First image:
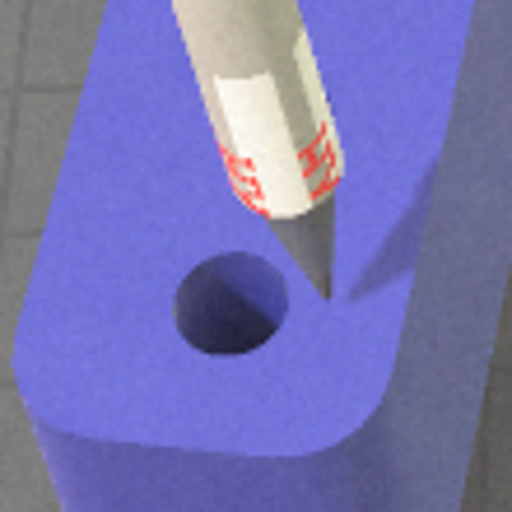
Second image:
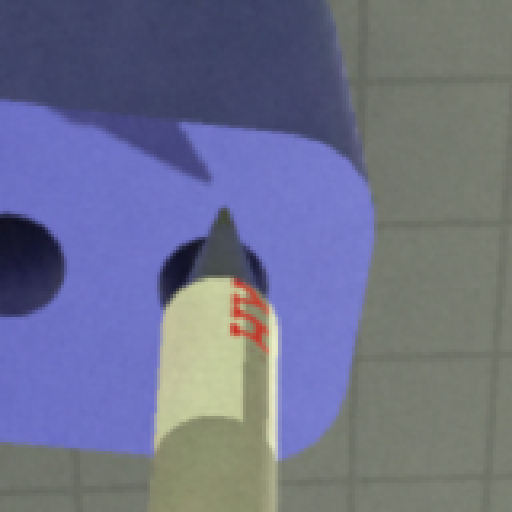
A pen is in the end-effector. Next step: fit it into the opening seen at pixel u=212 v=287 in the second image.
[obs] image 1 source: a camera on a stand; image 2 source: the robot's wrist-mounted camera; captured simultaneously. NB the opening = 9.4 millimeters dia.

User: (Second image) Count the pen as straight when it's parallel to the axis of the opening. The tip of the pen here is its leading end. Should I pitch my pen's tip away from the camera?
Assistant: Yes.
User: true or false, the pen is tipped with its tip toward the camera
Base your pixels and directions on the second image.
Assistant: true
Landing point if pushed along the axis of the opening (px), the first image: (331, 311)
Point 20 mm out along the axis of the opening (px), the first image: (195, 178)
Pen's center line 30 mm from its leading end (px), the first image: (259, 79)
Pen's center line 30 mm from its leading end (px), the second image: (216, 418)
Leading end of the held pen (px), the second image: (224, 211)
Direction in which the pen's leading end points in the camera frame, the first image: [0.08, 0.70, 0.71]
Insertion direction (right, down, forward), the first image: [0.03, 0.65, 0.76]
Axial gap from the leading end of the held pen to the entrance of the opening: 3 mm
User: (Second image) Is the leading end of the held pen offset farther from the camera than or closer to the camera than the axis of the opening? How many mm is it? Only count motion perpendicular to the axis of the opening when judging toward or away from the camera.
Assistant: Closer, 8 mm
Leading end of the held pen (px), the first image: (327, 294)
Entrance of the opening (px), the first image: (231, 303)
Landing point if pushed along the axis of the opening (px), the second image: (222, 196)
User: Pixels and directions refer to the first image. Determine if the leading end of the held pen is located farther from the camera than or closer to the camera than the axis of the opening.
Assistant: Closer
